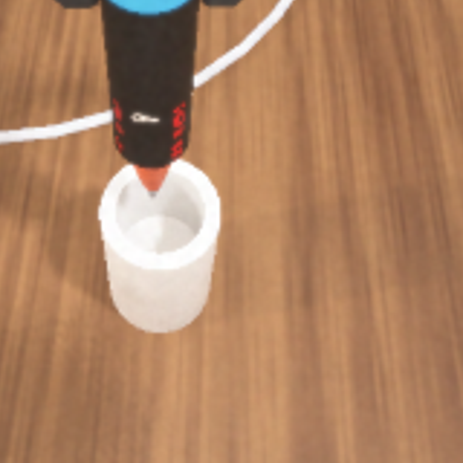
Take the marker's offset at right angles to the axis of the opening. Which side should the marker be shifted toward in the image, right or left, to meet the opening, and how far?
Right, 2.0 mm

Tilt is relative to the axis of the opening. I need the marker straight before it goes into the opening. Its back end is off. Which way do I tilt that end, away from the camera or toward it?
Away from the camera.

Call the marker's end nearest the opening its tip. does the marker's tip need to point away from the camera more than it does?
no
